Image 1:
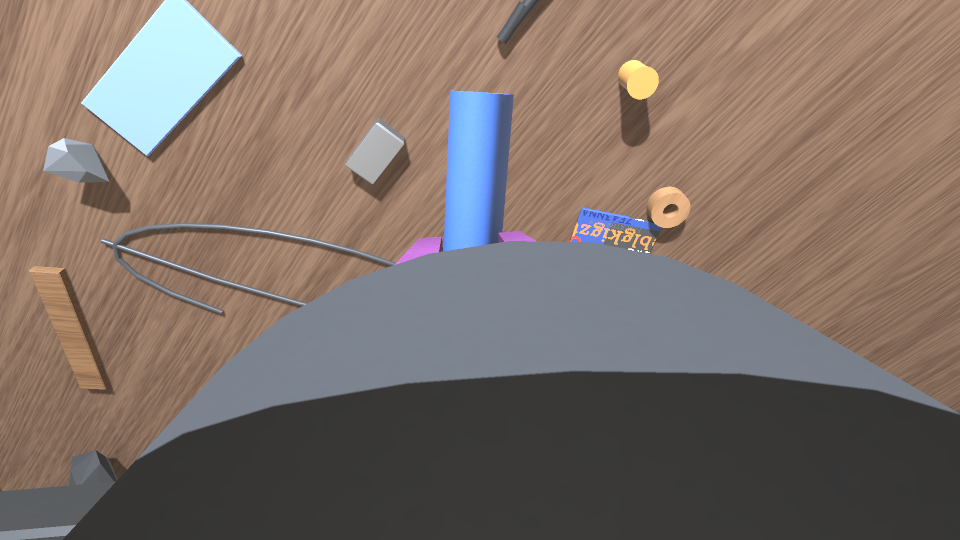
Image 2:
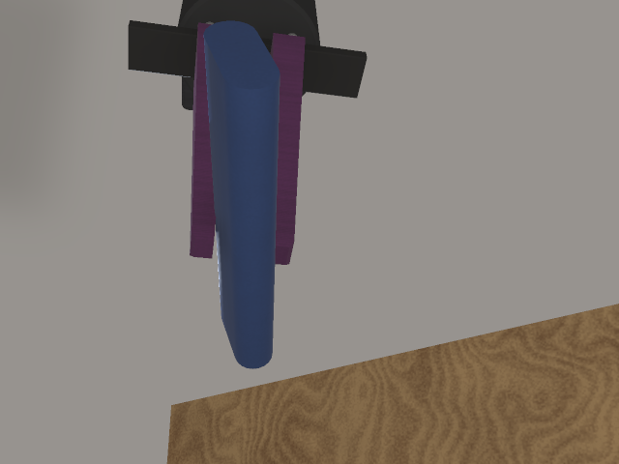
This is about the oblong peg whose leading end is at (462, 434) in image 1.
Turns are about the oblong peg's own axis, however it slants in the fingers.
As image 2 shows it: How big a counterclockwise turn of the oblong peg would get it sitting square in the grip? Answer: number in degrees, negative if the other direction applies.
-18

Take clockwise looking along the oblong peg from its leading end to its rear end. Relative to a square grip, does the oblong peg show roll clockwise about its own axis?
No

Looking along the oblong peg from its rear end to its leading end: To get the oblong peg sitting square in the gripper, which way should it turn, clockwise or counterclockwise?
Counterclockwise

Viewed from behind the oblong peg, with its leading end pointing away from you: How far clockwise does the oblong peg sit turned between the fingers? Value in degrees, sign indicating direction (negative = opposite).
18
